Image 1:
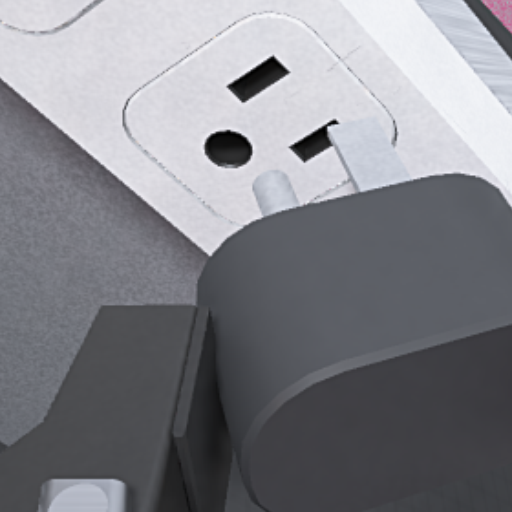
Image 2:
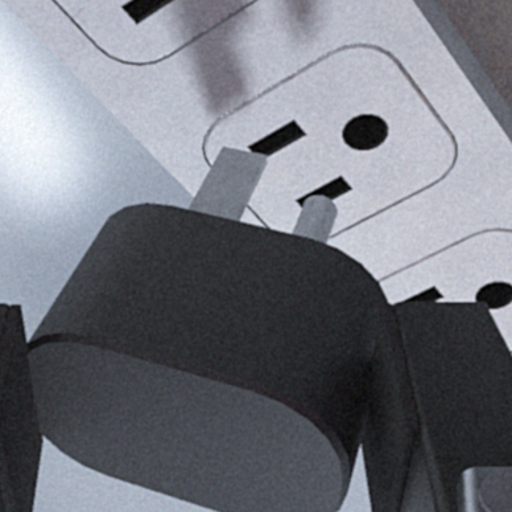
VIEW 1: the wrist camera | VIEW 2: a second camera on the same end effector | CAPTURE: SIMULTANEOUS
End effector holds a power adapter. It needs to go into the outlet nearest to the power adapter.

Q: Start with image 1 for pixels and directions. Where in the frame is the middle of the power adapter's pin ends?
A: (314, 172)
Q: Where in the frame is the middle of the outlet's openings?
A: (260, 129)
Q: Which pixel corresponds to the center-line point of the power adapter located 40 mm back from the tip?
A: (426, 413)
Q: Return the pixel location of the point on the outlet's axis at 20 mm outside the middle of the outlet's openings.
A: (242, 229)
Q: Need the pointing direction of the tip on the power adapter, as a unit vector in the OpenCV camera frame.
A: [-0.34, -0.56, 0.76]
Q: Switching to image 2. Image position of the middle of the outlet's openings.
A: (330, 151)
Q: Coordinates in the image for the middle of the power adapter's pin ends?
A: (279, 197)
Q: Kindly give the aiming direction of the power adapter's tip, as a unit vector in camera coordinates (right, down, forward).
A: [0.34, -0.57, 0.75]
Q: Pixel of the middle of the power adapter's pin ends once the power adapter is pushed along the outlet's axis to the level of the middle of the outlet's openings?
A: (275, 154)
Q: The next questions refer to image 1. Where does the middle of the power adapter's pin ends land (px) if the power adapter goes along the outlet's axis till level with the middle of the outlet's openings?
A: (318, 126)
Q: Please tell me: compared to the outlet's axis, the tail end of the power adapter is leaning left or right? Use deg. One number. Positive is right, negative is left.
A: 19
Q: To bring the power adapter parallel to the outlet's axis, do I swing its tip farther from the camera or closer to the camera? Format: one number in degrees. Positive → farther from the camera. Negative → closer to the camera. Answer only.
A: -4
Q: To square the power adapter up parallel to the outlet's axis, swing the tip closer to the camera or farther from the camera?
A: Closer
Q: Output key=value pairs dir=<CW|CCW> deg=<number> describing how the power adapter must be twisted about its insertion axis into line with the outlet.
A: dir=CCW deg=36
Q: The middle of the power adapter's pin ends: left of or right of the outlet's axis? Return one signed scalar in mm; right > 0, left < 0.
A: 7.8
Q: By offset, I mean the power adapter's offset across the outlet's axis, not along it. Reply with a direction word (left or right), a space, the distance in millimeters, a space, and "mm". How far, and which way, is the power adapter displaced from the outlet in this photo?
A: right 7.8 mm
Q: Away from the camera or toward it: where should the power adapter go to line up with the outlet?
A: Away from it
